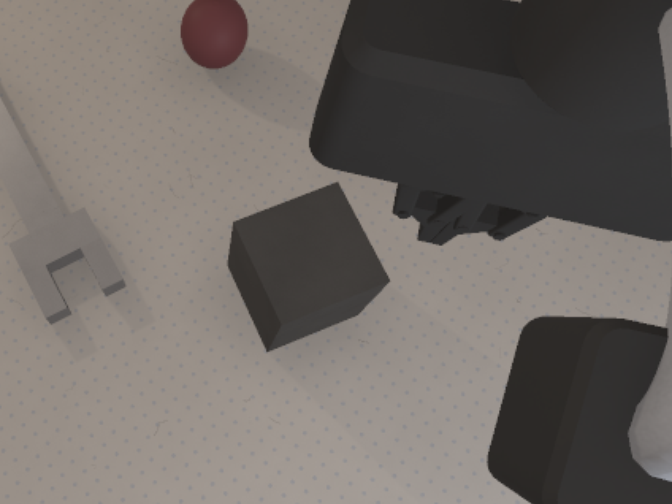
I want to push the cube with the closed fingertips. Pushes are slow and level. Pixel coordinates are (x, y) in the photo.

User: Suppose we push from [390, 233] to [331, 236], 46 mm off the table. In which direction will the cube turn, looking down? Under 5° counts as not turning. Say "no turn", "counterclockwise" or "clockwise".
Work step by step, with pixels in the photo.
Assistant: In the photo, it goes mostly left.
The center of mass is at [300, 272]. Projected to the push's height, it's at [304, 263].
The push's line passes above the center of mass.
Pushing left, above the center of mass, turns it counterclockwise.
Answer: counterclockwise
